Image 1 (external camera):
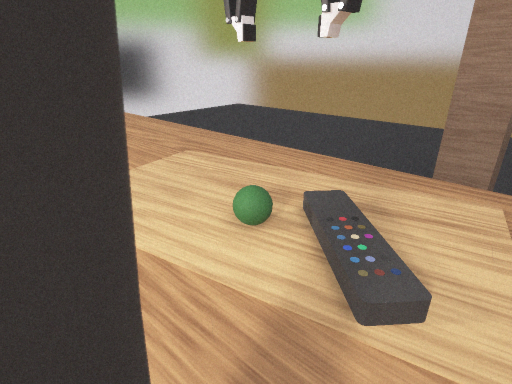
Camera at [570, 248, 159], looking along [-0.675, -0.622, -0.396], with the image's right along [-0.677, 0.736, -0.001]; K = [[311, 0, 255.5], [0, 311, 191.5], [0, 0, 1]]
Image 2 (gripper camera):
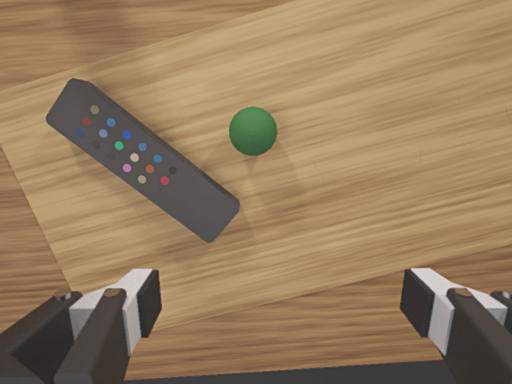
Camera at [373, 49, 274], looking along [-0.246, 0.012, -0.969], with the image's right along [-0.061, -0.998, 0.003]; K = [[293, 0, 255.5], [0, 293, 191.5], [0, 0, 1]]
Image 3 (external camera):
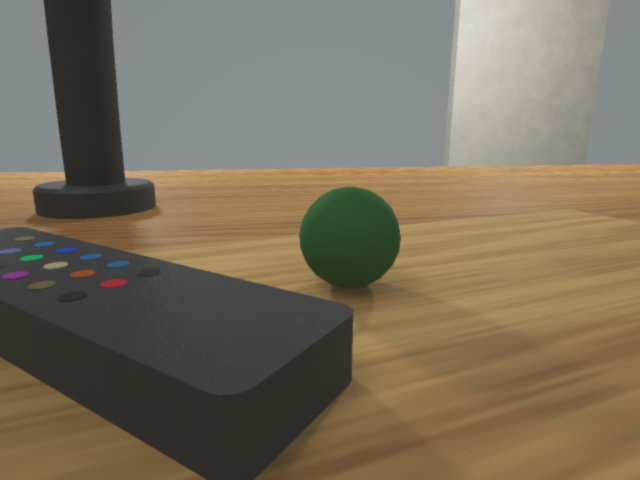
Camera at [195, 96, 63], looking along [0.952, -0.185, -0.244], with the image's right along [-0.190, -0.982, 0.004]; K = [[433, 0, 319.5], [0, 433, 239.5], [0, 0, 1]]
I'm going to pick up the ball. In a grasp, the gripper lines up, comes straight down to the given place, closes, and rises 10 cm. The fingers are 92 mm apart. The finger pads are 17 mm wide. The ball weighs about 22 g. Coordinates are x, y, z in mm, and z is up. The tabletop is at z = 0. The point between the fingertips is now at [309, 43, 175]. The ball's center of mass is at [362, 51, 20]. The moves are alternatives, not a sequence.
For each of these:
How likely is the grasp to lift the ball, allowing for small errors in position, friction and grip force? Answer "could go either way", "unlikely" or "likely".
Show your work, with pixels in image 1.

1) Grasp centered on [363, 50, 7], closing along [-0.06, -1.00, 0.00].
Open fingertips: [223, 202] and [284, 232]
Their height above the table: 7 mm
Way in: clear.
The fingers overlap it by 34 mm from their tips.
Width at the pads: 40 mm
Once gripped, the pads press on it head-on.
Weight: about 22 g
Center of mass: [252, 205], 1 mm horizontally from the middle of where it's gripped
The pads can hold that.
Answer: likely

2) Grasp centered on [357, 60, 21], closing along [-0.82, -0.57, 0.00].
Open fingertips: [255, 228] and [266, 188]
Their height above the table: 21 mm
Way in: clear.
The fingers overlap it by 20 mm from their tips.
Width at the pads: 40 mm
Once gripped, the pads press on it head-on.
Weight: about 22 g
Center of mass: [252, 205], 9 mm horizontally from the middle of where it's gripped
The pads can hold that.
Answer: likely

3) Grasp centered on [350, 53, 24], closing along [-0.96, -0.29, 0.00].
Open fingertips: [240, 218] and [278, 184]
Their height above the table: 24 mm
Way in: clear.
The fingers overlap it by 17 mm from their tips.
Width at the pads: 39 mm
Once gripped, the pads press on it about 10° from head-on.
Weight: about 22 g
Center of mass: [252, 205], 5 mm horizontally from the middle of where it's gripped
The pads can hold that.
Answer: likely

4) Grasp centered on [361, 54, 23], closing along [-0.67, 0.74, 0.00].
Open fingertips: [209, 203] and [299, 203]
Their height above the table: 23 mm
Way in: clear.
The fingers overlap it by 18 mm from their tips.
Width at the pads: 40 mm
Once gripped, the pads press on it about 10° from head-on.
Weight: about 22 g
Center of mass: [252, 205], 1 mm horizontally from the middle of where it's gripped
The pads can hold that.
Answer: likely

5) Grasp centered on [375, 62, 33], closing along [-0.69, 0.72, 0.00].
Open fingertips: [203, 201] and [299, 200]
Their height above the table: 33 mm
Way in: clear.
The fingers overlap it by 6 mm from their tips.
They meet a corner or a slope.
That's too steep for friction to hold.
Answer: unlikely

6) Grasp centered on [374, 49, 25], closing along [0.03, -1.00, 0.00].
Open fingertips: [211, 192] and [279, 218]
Their height above the table: 25 mm
Way in: clear.
The fingers overlap it by 16 mm from their tips.
Width at the pads: 38 mm
Once gripped, the pads press on it about 20° from head-on.
Weight: about 22 g
Center of mass: [252, 205], 11 mm horizontally from the middle of where it's gripped
The pads can hold that.
Answer: likely
